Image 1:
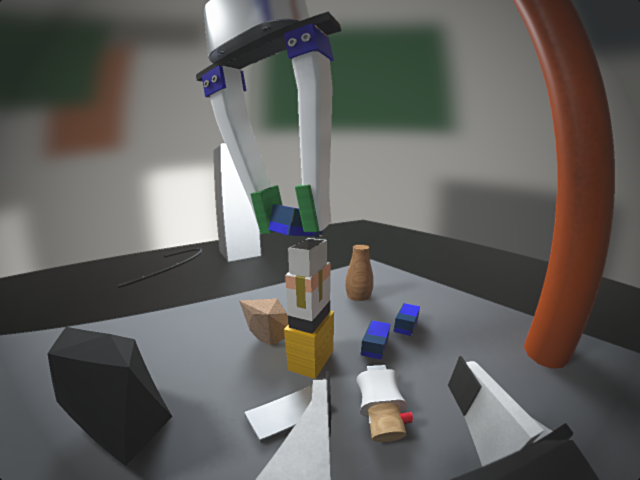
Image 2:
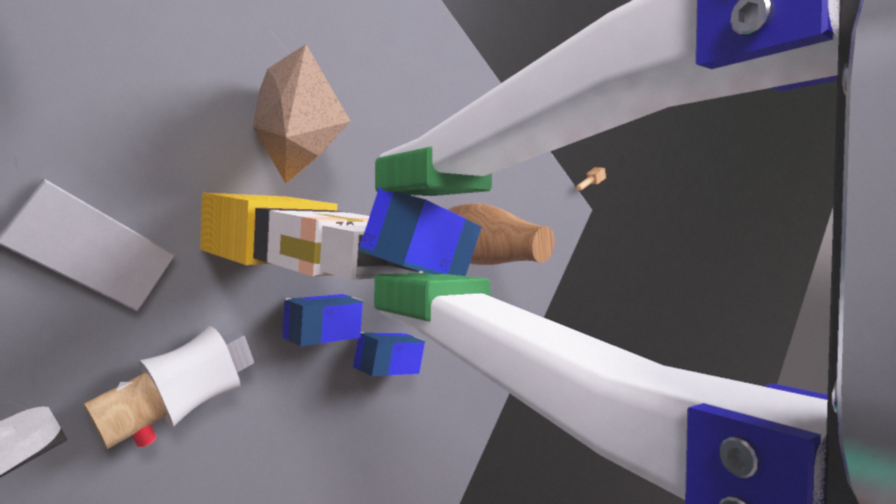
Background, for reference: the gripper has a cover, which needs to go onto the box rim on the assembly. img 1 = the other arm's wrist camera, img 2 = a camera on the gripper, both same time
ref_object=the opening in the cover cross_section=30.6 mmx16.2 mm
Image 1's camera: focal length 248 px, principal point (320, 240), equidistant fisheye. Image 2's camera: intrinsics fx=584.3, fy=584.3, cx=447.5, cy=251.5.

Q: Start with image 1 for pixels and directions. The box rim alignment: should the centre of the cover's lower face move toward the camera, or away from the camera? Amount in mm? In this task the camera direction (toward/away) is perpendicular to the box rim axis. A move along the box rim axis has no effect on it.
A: 2.1 mm toward
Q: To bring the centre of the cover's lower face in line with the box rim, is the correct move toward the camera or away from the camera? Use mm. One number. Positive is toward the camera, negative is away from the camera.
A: +2.1
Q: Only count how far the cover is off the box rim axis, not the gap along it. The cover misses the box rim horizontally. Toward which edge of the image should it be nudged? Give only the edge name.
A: right
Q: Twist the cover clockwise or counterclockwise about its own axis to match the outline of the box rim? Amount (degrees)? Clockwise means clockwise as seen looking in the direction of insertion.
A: 14 deg counterclockwise
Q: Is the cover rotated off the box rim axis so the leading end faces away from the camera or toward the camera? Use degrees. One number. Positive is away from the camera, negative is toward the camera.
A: -6
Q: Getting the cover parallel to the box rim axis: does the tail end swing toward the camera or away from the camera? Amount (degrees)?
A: 6 deg toward
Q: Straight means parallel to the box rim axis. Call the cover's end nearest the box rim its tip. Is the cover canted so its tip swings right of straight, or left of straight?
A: Left
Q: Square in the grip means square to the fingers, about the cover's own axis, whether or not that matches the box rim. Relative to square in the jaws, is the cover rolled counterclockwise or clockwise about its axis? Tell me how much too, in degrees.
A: 12 deg clockwise
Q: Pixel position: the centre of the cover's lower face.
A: (296, 233)
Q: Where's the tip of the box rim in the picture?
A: (308, 243)
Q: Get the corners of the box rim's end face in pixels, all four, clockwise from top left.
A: (288, 248), (308, 238), (327, 239), (309, 250)
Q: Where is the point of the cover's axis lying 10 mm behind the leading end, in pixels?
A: (298, 218)
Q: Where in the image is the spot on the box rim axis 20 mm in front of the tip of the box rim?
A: (308, 213)
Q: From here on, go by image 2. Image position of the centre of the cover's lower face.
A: (401, 230)
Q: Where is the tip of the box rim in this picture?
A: (390, 254)
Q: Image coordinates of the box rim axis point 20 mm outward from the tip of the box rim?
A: (434, 264)
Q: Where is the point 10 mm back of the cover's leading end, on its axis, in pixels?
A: (427, 239)
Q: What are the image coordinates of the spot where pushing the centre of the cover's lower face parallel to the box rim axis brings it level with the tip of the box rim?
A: (387, 228)
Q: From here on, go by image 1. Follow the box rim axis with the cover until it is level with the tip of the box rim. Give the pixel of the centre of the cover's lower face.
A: (296, 243)
